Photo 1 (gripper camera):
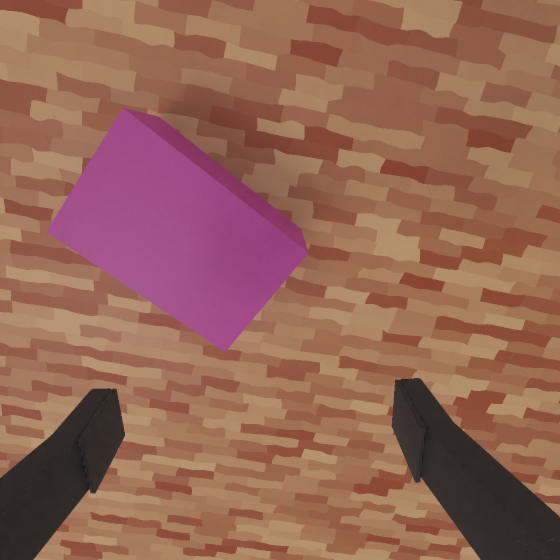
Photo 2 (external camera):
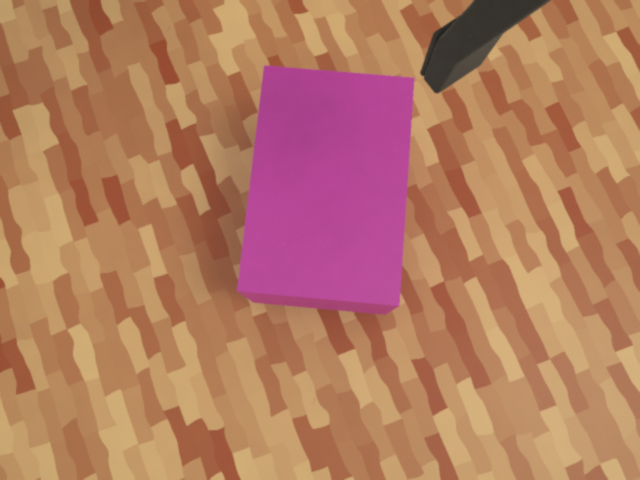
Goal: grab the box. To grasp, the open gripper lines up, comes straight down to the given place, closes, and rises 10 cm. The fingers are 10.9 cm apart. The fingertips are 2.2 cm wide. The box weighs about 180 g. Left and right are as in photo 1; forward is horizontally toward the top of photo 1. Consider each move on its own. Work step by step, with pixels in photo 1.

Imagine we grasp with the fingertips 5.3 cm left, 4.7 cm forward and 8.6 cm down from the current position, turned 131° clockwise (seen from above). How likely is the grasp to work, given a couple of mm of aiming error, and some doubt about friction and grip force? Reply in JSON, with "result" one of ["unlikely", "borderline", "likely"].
Open fingertips: (117, 312) and (227, 166)
Their height above the table: 7.6 cm
Way in: clear.
Between the pads: nothing. They close 0.7 cm short of it.
Answer: {"result": "unlikely"}

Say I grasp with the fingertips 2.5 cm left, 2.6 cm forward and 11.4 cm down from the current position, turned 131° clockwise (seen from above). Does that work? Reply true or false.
Open fingertips: (176, 324) and (277, 199)
Their height above the table: 4.8 cm
Way in: clear.
The fingers overlap it by 2.2 cm from their tips.
Width at the pads: 8.3 cm
Once gripped, the pads press on it head-on.
Weight: about 180 g
Center of mass: (191, 230), 3.0 cm horizontally from the middle of where it's gripped
The pads can hold that.
Answer: true

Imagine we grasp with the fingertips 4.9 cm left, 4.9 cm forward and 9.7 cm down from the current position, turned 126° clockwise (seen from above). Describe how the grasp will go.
Open fingertips: (136, 307) and (227, 156)
Their height above the table: 6.4 cm
Way in: clear.
The fingers overlap it by 0.5 cm from their tips.
Width at the pads: 8.5 cm
Once gripped, the pads press on it about 5° from head-on.
Weight: about 180 g
Center of mass: (191, 230), 0.3 cm horizontally from the middle of where it's gripped
The pads can hold that.
Answer: It's held firmly, and lifts cleanly.

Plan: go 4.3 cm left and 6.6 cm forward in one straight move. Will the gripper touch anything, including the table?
Path of the gripper's tip: (257, 407) to (129, 247)
Height above the table: 16.2 cm to 16.2 cm
Nothing is in the way.
Answer: No.

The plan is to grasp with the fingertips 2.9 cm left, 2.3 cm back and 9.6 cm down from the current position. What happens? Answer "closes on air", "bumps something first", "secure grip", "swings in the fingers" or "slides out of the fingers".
Open fingertips: (134, 347) and (302, 342)
Their height above the table: 6.5 cm
Way in: clear.
The fingers overlap it by 0.4 cm from their tips.
They meet a corner or a slope.
That's too steep for friction to hold.
Answer: slides out of the fingers
